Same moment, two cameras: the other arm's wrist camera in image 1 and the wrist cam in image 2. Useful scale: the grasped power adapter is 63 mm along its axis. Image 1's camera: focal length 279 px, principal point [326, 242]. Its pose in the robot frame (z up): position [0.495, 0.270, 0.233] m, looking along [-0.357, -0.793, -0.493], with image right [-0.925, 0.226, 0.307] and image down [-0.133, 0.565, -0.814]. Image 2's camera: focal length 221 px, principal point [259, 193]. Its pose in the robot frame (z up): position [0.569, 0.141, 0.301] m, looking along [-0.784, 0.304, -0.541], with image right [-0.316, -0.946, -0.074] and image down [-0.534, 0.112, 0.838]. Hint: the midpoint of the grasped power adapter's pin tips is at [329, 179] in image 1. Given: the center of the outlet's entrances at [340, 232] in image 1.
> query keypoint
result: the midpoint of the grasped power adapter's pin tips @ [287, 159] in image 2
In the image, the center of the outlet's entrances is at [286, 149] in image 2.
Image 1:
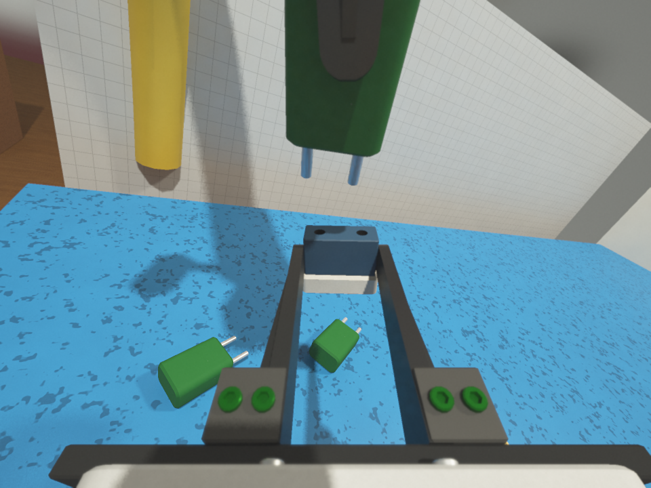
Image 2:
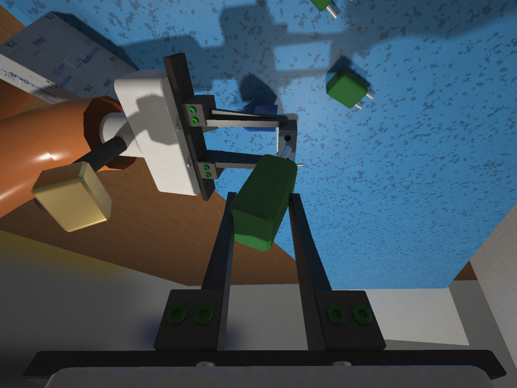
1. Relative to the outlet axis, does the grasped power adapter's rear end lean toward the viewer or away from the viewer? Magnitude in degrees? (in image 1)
Toward, 17°
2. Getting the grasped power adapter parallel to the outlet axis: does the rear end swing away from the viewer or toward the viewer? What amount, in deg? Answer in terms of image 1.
Away, 17°
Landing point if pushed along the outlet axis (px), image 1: [328, 232]
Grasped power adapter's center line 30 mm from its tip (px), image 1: [339, 103]
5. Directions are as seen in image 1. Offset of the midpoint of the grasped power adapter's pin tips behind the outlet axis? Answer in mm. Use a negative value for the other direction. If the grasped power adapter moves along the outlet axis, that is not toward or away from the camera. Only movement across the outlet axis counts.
-0.2
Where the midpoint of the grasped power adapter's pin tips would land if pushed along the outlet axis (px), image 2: [287, 143]
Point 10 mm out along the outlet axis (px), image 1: [341, 212]
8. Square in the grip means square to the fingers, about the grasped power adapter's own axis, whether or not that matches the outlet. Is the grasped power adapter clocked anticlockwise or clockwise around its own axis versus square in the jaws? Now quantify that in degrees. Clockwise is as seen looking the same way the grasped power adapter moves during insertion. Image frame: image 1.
Anticlockwise, 1°
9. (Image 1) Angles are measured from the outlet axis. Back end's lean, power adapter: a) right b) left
a
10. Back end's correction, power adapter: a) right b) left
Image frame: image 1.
b
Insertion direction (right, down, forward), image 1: [0.00, 0.86, 0.52]
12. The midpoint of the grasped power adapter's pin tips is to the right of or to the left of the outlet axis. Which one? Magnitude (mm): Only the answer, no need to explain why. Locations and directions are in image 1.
Left, 5.4 mm
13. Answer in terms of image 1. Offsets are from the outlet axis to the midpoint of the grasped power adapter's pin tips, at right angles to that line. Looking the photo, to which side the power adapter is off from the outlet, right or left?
Left
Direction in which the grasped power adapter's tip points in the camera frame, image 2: [0.38, -0.67, 0.64]
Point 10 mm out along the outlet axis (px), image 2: [286, 156]
